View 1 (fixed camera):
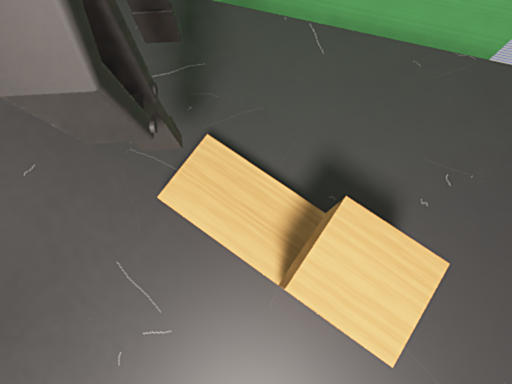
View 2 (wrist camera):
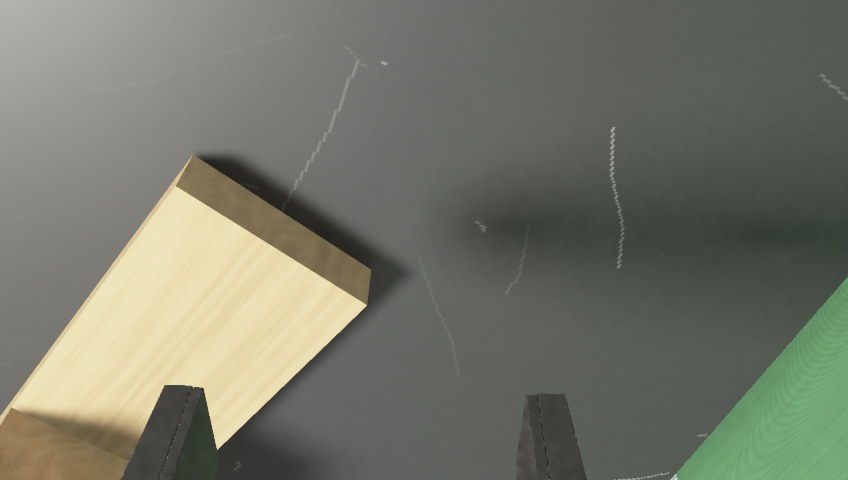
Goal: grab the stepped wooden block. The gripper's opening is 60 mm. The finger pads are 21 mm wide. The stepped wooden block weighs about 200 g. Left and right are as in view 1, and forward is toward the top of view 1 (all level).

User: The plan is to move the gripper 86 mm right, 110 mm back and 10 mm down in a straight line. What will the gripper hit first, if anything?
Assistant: The stepped wooden block
